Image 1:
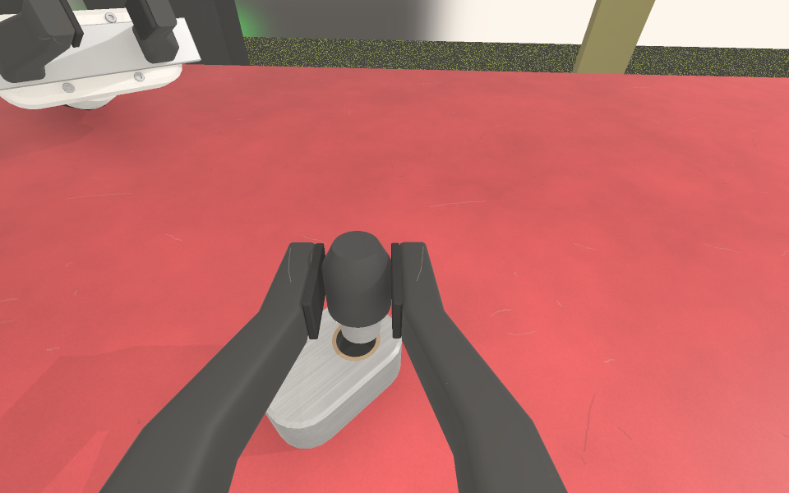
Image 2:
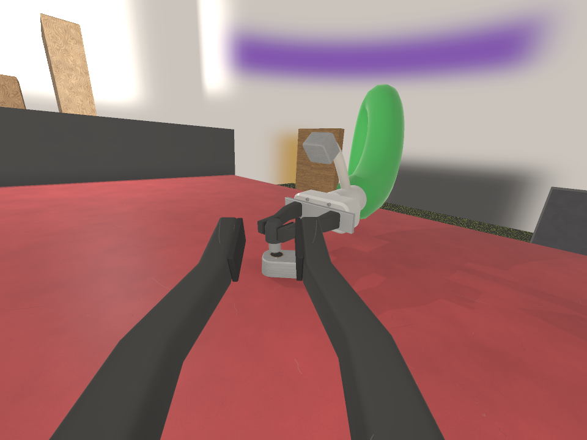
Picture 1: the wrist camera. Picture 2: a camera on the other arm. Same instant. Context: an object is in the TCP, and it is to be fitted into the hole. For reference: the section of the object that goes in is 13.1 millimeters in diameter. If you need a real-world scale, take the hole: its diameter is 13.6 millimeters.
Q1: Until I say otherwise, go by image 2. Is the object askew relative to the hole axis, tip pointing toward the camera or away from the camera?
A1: away
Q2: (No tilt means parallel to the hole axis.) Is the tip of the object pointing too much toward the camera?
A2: No
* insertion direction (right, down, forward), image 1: [-0.02, 0.74, 0.68]
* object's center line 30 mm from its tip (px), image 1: (357, 263)
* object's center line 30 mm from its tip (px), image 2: (274, 226)
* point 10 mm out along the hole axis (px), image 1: (354, 321)
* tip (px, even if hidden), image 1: (361, 330)
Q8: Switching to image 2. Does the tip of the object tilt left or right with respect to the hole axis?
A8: right
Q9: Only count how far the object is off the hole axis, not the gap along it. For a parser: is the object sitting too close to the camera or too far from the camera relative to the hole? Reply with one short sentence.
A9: It is too far from the camera.
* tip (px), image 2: (275, 251)
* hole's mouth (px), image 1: (356, 338)
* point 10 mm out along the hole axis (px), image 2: (277, 245)
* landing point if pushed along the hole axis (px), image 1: (361, 336)
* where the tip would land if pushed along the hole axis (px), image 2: (274, 253)
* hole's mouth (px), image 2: (276, 254)
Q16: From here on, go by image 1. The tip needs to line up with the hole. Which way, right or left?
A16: left
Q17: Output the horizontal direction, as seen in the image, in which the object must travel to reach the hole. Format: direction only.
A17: left
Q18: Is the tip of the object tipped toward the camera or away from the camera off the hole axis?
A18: toward
